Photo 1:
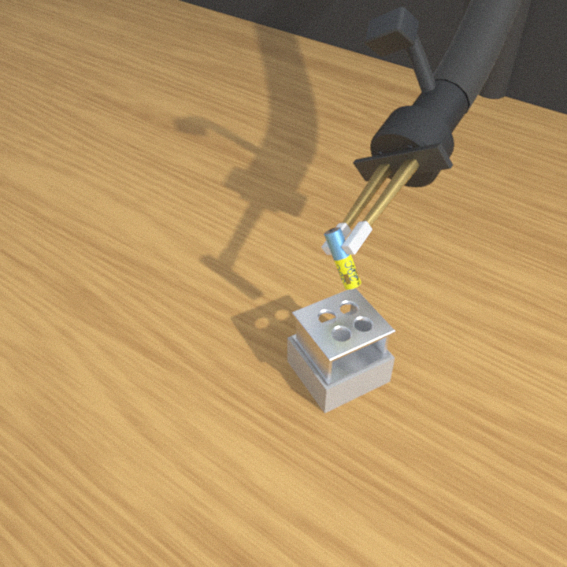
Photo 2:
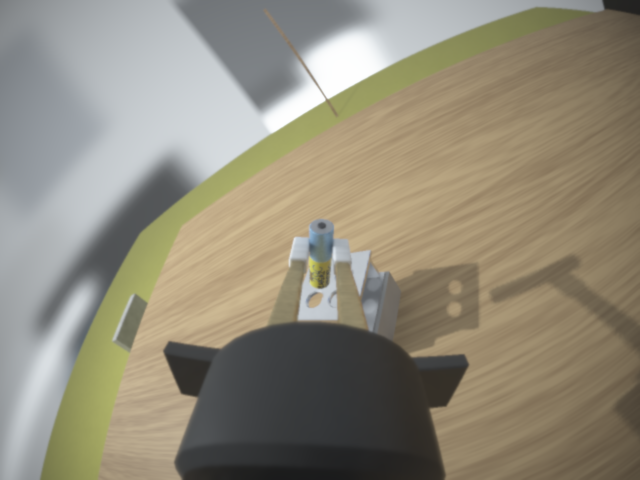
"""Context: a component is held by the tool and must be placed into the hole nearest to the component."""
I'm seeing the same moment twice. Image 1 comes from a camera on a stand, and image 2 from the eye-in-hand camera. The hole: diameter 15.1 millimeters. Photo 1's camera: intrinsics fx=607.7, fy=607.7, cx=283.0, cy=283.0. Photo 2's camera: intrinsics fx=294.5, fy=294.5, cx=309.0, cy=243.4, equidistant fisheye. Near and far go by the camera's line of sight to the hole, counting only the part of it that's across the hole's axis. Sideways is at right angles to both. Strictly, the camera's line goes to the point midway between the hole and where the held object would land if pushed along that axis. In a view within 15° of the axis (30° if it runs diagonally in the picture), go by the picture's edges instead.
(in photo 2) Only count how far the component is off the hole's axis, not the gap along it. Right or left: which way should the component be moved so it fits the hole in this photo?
right
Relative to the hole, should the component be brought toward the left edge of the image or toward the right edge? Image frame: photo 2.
It should be brought toward the right edge.
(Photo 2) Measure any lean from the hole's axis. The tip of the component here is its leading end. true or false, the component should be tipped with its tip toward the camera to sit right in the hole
true
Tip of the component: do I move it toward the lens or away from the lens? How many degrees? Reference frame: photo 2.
Toward the lens, 20°
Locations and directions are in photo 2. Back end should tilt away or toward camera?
away
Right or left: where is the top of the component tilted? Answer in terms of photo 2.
right
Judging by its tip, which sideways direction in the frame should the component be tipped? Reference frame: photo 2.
Right
